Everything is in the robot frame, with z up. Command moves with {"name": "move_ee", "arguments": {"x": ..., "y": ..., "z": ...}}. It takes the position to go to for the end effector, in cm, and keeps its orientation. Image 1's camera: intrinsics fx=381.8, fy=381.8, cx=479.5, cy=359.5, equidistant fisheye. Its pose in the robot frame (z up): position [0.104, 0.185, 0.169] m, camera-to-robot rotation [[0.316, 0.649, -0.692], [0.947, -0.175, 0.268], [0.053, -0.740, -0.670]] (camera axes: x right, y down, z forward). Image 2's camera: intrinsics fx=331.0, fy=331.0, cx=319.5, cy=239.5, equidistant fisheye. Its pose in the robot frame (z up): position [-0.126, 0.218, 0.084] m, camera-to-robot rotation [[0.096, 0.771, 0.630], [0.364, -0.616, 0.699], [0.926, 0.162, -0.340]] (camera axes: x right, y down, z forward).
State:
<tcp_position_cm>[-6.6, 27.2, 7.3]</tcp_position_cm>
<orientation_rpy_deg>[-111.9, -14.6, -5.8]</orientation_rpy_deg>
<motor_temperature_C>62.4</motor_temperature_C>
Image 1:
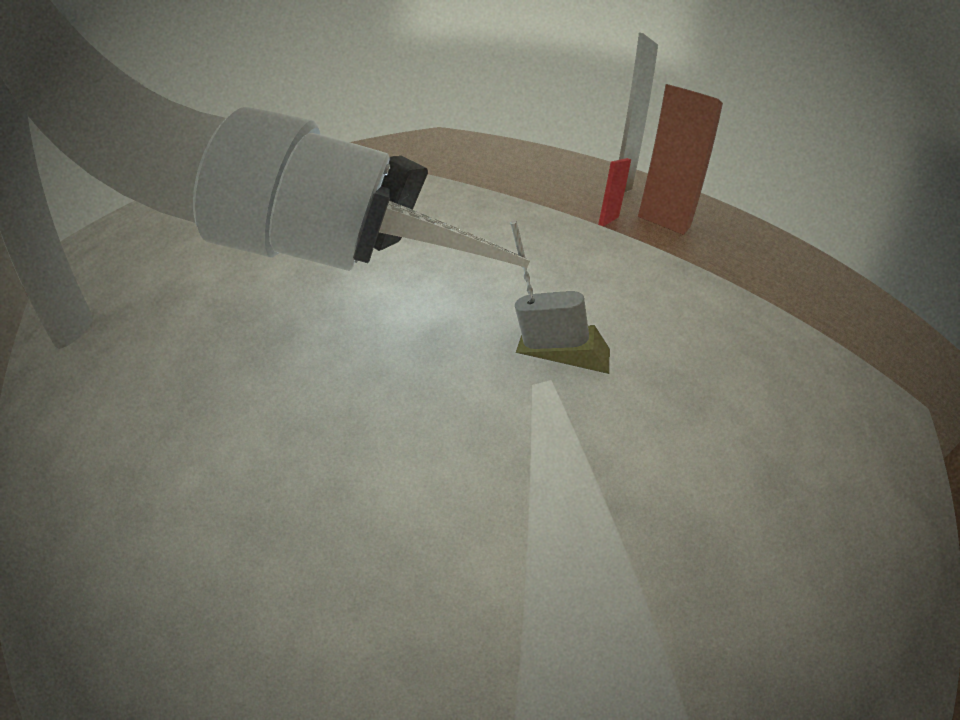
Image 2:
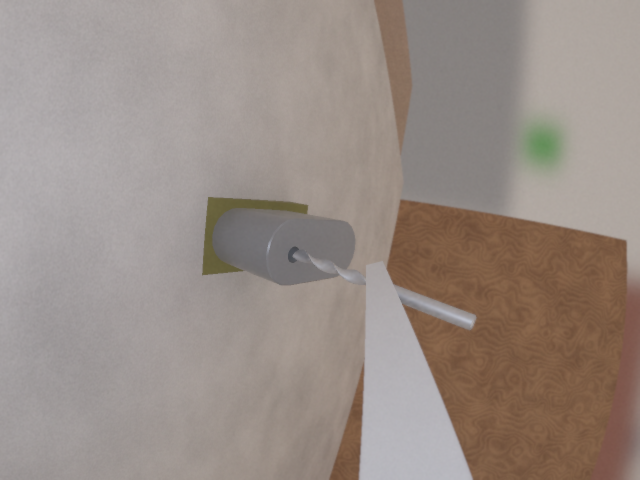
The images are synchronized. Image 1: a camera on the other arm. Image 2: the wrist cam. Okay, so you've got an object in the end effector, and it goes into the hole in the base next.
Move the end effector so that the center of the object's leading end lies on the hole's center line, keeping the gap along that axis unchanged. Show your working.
Now at [-6.6, 27.2, 7.3]
Move by [0.0, -0.1, 0.0]
x: -6.6 + 0.0 = -6.6
y: 27.2 - 0.1 = 27.1
z: 7.3 + 0.0 = 7.3
Answer: {"name": "move_ee", "arguments": {"x": -6.6, "y": 27.1, "z": 7.3}}
